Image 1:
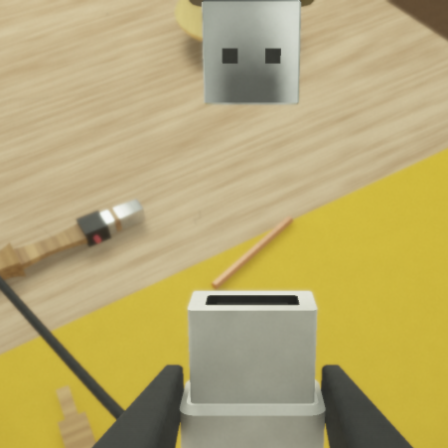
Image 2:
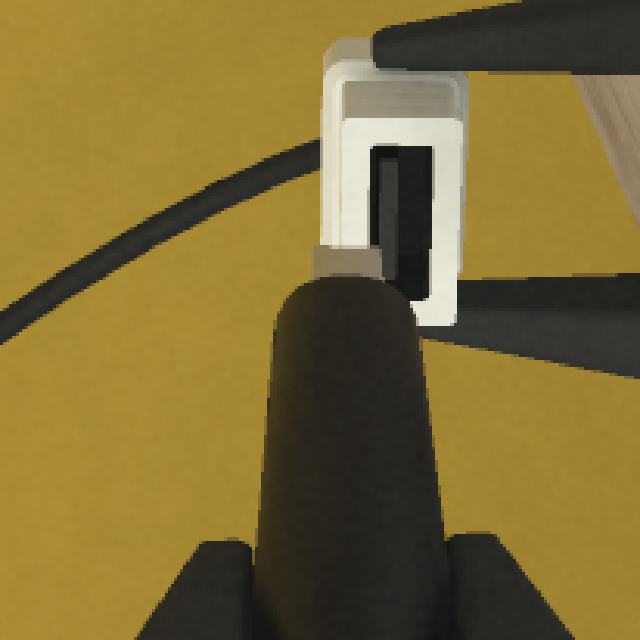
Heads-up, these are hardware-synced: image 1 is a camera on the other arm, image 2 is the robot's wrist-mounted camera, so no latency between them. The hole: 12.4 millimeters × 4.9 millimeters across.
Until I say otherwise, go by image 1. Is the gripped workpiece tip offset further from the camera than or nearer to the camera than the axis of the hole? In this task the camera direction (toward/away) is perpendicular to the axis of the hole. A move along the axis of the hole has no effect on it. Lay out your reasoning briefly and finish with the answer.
Image 1: tip at (251, 105), hole at (252, 300)
Image 2: tip at (343, 334), hole at (400, 223)
Let g be the gap along the axis, d the offset away from image 1's camera, and s the offset to the right in image 1
s ≈ -0.1 mm
In image 1 it looks 25.1 mm out along the axis: 0.96 g + 0.28 d = 25.1
In image 2 it looks -4.5 mm across the axis (right is positive): -0.99 d + 0.15 s = -4.5
Solving: g = 24.8 mm, d = 4.5 mm
Answer: Further
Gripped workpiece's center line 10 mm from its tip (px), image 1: (251, 20)
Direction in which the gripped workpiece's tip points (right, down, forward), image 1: [0.00, 0.96, 0.29]
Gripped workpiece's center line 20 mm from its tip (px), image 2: (346, 458)
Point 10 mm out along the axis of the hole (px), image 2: (405, 263)
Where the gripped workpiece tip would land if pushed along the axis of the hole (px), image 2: (340, 224)
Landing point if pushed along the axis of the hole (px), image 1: (251, 291)
